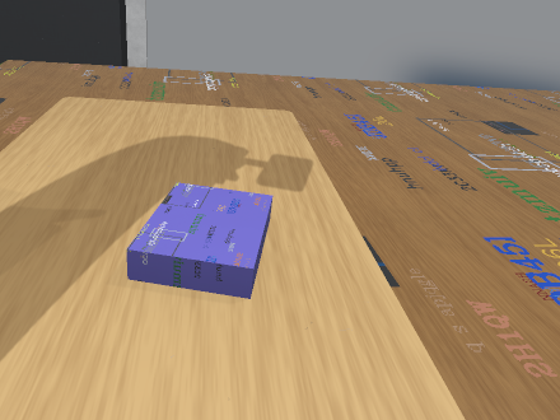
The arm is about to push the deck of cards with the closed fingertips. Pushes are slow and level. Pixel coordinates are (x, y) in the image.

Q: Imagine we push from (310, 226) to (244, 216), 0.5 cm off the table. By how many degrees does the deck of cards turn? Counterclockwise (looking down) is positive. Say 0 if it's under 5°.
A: 17

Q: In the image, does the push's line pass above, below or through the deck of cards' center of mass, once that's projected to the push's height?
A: Above it

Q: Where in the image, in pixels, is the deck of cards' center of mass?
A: (208, 232)

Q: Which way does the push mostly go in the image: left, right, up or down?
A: left
